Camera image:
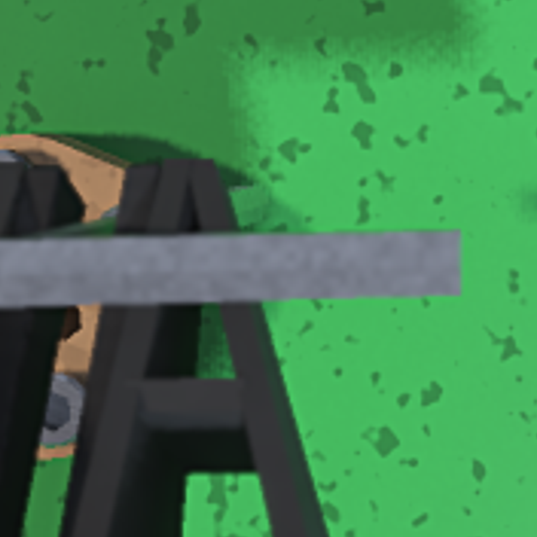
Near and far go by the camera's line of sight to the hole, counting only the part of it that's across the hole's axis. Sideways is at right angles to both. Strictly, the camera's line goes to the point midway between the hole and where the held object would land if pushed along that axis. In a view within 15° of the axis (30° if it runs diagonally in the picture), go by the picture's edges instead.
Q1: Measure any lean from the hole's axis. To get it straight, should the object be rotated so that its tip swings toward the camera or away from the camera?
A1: Toward the camera
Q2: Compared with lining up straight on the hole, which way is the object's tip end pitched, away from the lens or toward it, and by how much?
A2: Away from the lens, 1.8°
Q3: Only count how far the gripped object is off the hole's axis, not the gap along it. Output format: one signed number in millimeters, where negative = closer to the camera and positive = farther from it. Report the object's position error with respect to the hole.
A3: -22
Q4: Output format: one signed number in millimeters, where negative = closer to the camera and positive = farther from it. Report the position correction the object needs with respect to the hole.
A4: 22
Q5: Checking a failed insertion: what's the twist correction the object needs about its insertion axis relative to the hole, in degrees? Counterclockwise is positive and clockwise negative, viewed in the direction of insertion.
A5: -23.4°
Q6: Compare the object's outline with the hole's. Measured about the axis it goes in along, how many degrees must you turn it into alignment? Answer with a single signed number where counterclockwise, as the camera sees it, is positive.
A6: -23.4 degrees
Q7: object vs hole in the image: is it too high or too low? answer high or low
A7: high
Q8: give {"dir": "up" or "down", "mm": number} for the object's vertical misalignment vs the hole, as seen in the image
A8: {"dir": "up", "mm": 3}
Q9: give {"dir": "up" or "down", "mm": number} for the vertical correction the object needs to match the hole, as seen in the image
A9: {"dir": "down", "mm": 3}
